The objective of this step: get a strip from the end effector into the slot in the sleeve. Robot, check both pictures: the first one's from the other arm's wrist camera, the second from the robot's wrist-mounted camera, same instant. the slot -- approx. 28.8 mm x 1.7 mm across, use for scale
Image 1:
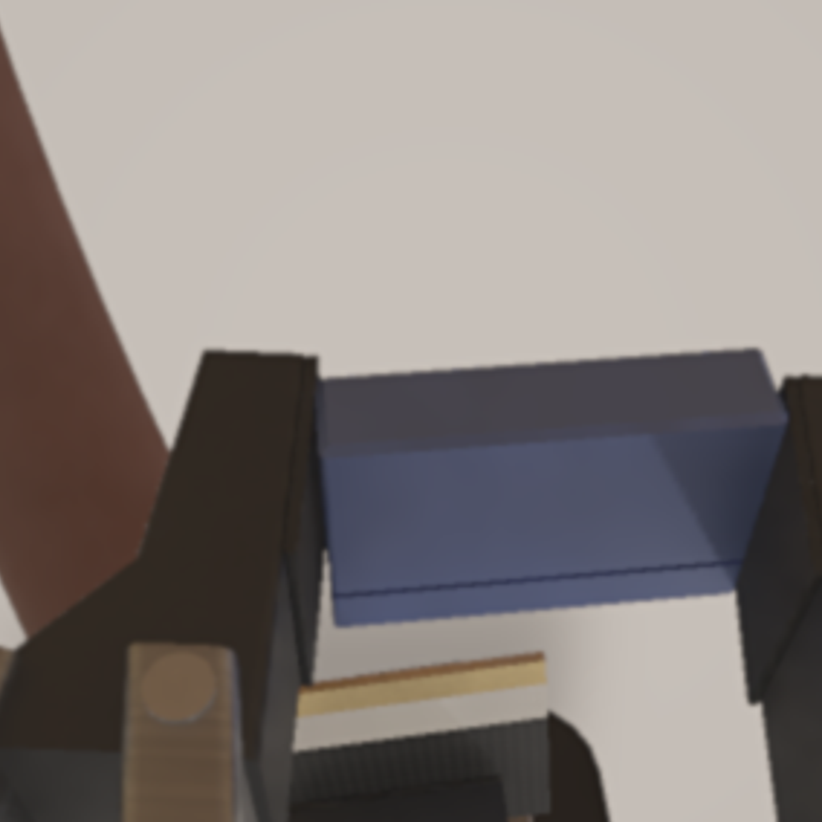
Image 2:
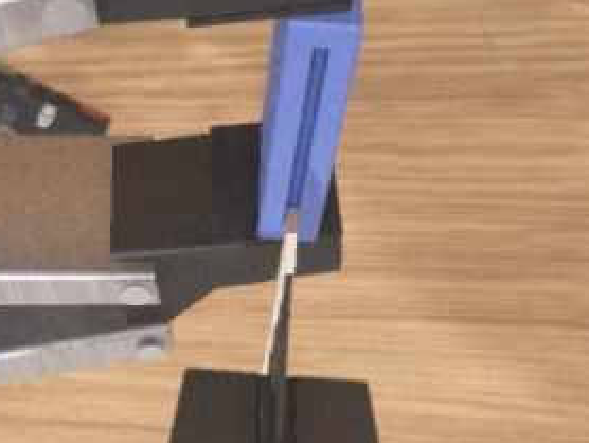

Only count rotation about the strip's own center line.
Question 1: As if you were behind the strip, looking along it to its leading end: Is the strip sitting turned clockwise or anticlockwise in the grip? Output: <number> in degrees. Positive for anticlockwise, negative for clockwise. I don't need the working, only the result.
0

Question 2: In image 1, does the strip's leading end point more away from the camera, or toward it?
toward
